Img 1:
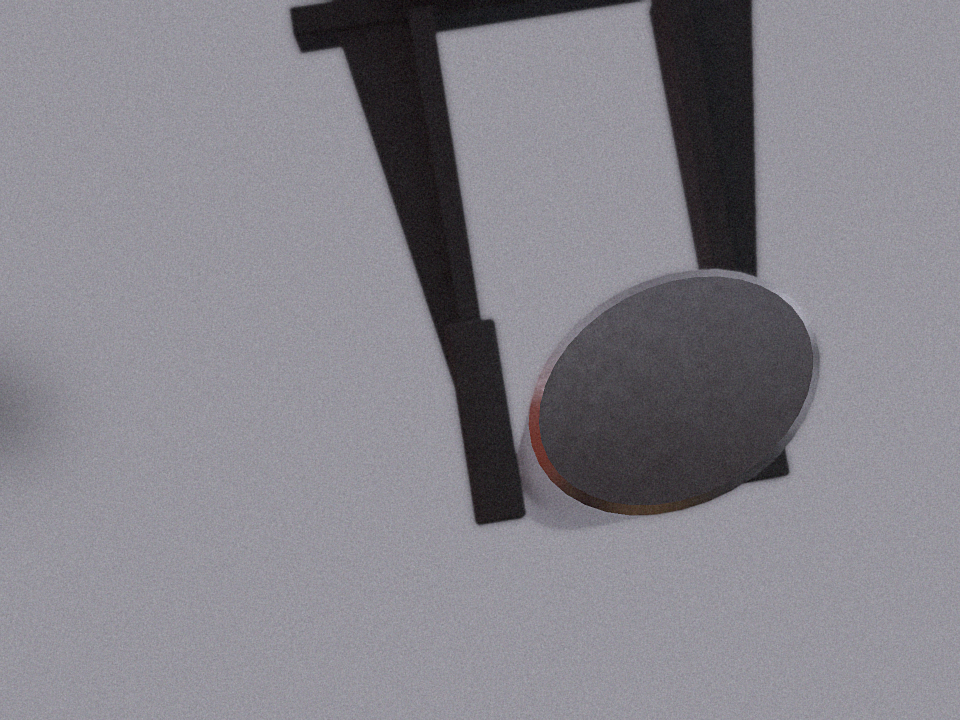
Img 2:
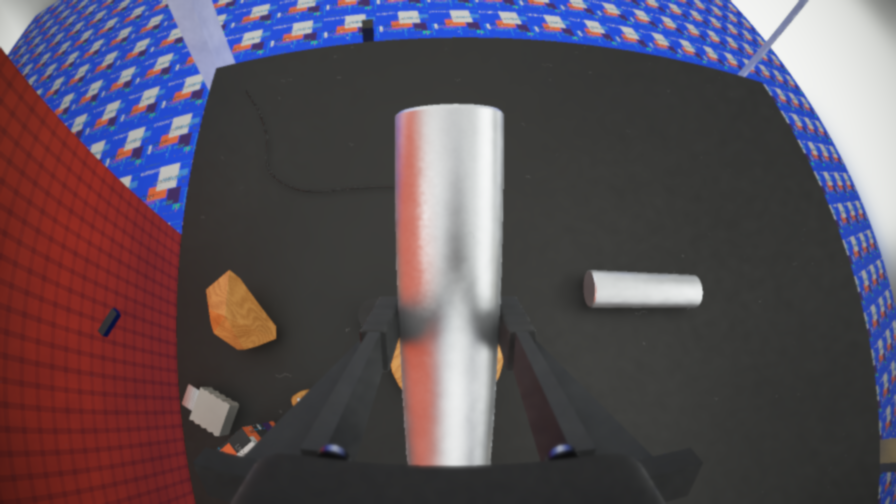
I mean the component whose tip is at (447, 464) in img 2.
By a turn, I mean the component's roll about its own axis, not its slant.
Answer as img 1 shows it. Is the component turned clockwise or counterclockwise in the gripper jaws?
Counterclockwise
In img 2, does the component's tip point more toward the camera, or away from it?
Away
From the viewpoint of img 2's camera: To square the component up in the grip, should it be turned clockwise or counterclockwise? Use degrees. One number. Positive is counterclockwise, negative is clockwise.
19
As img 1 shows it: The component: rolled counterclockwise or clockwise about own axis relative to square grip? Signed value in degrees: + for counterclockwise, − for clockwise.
19
